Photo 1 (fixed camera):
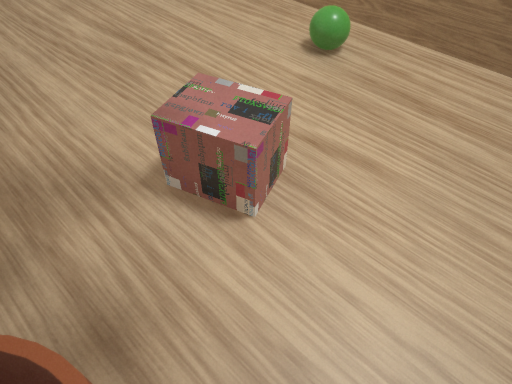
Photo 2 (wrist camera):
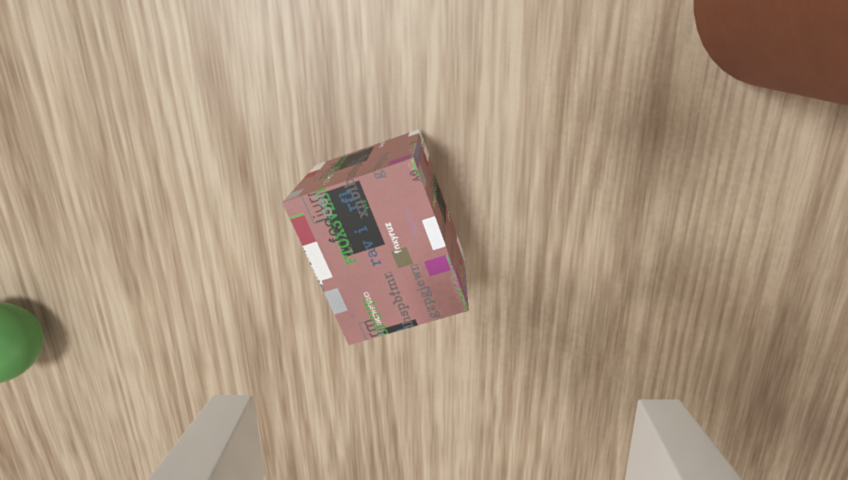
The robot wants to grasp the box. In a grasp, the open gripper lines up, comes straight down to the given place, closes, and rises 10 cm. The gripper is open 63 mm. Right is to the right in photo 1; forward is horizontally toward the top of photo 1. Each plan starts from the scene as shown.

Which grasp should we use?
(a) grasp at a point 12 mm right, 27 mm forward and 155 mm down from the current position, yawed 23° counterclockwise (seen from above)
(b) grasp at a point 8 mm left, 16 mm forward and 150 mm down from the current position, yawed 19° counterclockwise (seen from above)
(a)
